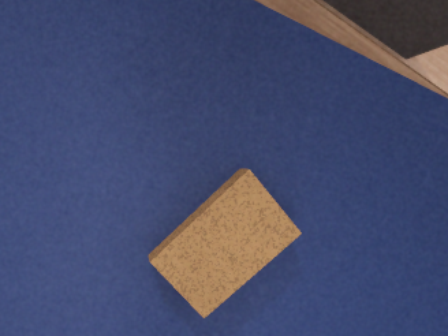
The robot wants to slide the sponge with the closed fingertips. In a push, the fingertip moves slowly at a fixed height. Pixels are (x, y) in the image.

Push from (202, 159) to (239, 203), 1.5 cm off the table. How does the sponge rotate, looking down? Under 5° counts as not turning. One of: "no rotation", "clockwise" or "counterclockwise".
clockwise
